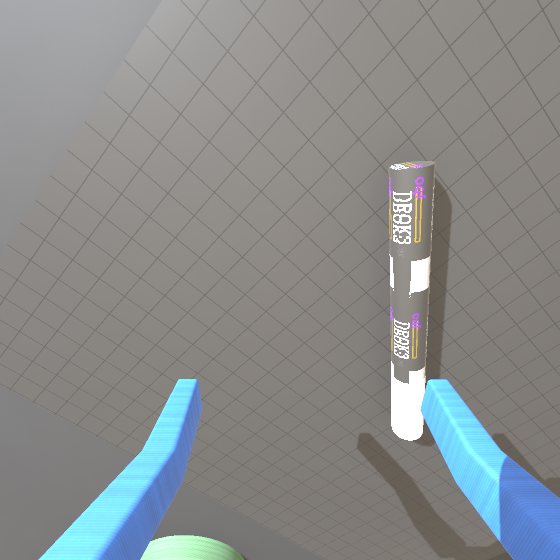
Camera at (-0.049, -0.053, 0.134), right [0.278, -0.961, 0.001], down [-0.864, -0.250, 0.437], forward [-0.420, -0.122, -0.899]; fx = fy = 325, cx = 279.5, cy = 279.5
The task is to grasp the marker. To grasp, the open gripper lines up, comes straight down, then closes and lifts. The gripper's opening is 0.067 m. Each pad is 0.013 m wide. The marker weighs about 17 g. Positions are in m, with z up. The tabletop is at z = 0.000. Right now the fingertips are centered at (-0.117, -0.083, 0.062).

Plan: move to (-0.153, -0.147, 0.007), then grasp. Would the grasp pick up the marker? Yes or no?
Yes

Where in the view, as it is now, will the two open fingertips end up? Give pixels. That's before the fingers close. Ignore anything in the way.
(333, 390) and (461, 390)

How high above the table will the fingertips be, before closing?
0.007 m

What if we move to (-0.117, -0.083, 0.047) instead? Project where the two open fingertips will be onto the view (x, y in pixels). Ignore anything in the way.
(210, 362) and (406, 363)

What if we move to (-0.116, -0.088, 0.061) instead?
(217, 393) and (438, 394)

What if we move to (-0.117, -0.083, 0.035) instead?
(216, 340) and (394, 340)
